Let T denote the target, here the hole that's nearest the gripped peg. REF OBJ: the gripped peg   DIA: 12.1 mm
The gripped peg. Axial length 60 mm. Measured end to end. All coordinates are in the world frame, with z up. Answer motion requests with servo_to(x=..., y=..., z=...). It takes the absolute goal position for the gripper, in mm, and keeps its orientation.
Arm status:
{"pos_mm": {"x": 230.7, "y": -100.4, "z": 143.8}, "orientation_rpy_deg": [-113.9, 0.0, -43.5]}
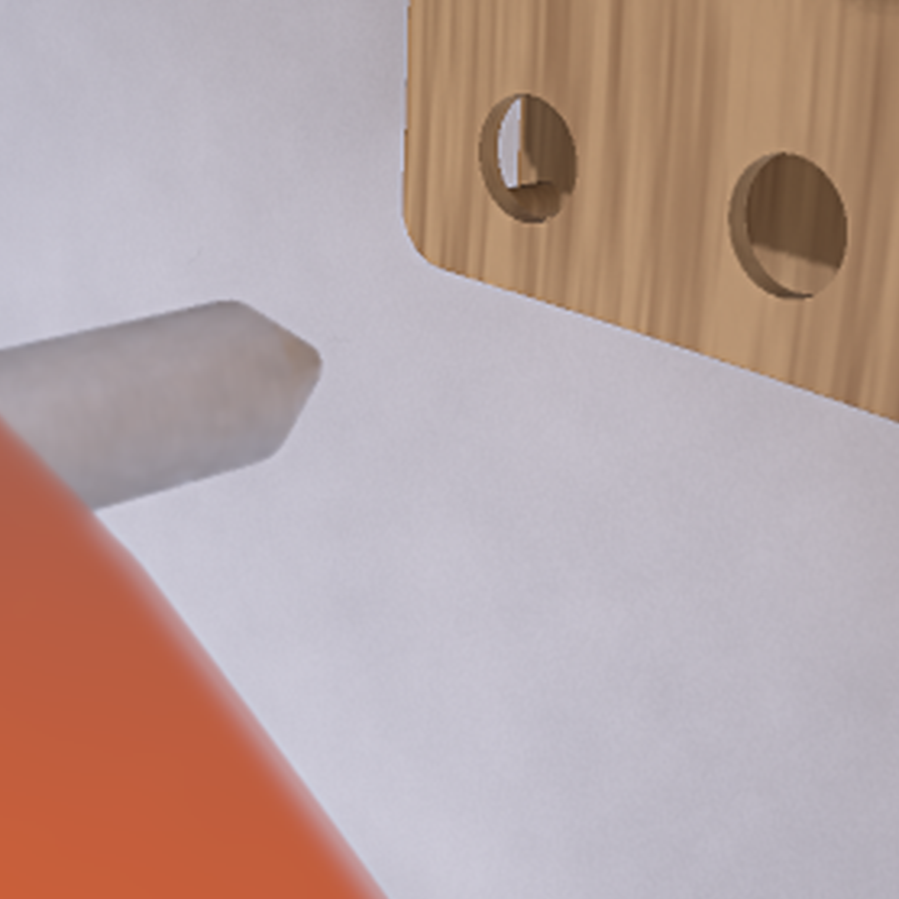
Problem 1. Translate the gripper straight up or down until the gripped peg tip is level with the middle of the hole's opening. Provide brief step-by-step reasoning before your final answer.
Now at {"x": 230.7, "y": -100.4, "z": 143.8}
Move by {"x": 0.0, "y": 0.0, "z": -71.7}
x: 230.7 + 0.0 = 230.7
y: -100.4 + 0.0 = -100.4
z: 143.8 - 71.7 = 72.1
Answer: servo_to(x=230.7, y=-100.4, z=72.1)
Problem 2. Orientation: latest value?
[-113.9, 0.0, -43.5]
